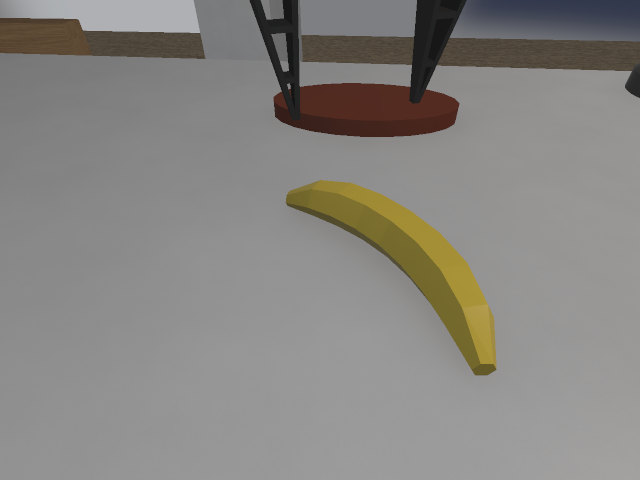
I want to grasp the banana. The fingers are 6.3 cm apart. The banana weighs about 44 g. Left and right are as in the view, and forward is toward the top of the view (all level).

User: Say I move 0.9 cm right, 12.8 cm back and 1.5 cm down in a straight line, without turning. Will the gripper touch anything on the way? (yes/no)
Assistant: no
